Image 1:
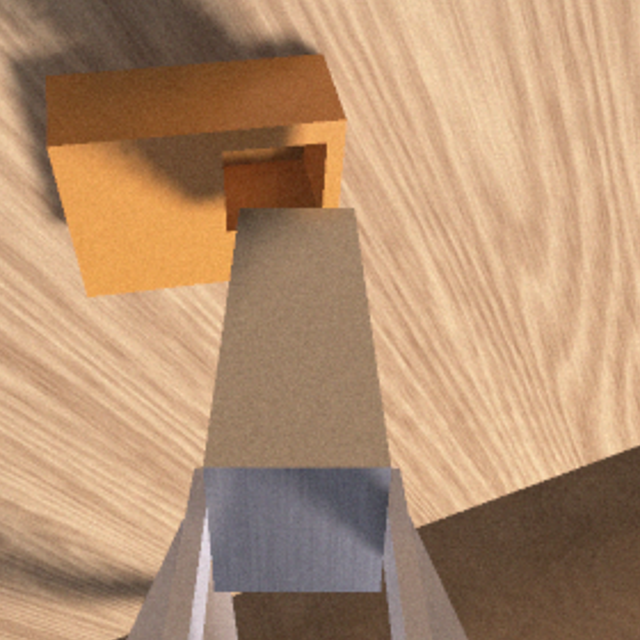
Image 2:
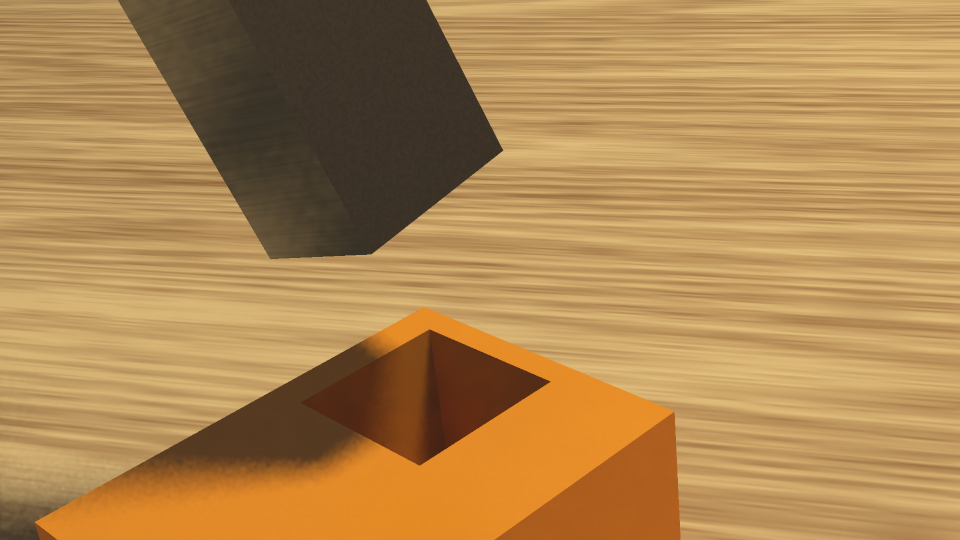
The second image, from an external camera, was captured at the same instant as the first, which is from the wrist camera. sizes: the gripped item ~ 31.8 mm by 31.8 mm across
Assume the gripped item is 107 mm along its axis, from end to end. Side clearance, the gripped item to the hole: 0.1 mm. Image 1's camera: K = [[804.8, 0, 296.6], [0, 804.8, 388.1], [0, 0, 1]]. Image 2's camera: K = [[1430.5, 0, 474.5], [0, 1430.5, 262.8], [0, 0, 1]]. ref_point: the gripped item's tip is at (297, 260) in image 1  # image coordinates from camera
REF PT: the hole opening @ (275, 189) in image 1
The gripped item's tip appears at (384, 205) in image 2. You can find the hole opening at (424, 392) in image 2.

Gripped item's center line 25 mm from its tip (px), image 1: (297, 303)
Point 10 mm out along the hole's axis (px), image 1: (280, 210)
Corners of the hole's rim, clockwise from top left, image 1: (222, 152), (327, 142), (321, 221), (226, 231)
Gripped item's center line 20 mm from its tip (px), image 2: (328, 103)
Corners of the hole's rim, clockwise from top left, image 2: (300, 402), (429, 329), (551, 381), (419, 465)
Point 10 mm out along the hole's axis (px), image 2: (418, 344)
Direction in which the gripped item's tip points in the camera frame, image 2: [0.45, 0.84, 0.32]
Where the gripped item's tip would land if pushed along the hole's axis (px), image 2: (410, 384)
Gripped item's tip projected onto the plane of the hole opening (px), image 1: (276, 178)
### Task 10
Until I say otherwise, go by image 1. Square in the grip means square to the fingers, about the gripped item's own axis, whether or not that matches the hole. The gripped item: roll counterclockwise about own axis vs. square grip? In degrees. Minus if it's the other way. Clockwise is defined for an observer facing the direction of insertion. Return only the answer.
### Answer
0
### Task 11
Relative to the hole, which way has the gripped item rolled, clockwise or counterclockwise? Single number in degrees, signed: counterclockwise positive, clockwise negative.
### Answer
0
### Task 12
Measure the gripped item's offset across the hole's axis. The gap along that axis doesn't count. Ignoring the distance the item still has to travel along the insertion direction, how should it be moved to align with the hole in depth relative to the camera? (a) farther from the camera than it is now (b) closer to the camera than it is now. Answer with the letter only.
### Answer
a
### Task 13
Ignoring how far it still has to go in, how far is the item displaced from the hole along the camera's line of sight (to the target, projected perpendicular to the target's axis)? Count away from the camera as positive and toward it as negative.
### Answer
-4 mm
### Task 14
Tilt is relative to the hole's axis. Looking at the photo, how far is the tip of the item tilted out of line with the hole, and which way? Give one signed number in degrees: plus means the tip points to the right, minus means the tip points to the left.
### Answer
7°
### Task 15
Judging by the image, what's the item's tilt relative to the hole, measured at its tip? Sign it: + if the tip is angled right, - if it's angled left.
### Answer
7°
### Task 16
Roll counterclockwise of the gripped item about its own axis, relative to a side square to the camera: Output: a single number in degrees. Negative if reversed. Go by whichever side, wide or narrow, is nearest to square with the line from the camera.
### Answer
0
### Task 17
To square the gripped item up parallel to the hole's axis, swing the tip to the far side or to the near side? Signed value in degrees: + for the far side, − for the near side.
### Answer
-20
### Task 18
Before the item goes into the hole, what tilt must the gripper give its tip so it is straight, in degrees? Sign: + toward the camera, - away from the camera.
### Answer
+20°
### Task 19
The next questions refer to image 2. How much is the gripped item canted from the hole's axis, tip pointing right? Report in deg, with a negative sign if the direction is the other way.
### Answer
+20
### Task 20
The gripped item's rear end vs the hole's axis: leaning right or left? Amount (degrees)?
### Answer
20 deg left
